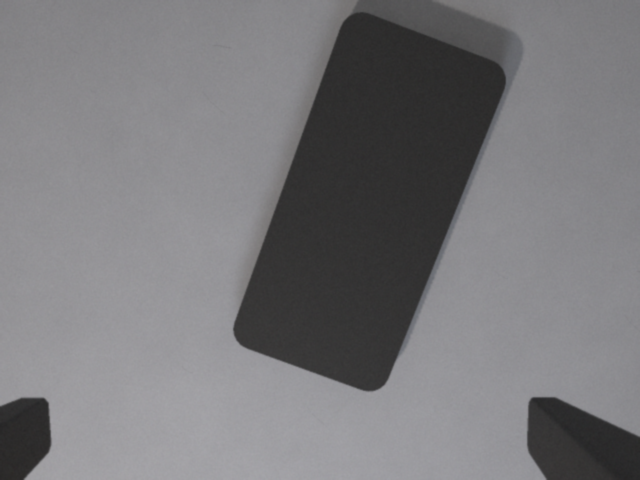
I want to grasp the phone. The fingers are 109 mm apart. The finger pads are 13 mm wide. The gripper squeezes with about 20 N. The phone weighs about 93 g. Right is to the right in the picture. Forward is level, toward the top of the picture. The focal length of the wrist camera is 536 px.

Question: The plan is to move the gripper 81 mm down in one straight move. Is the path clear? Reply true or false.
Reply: true
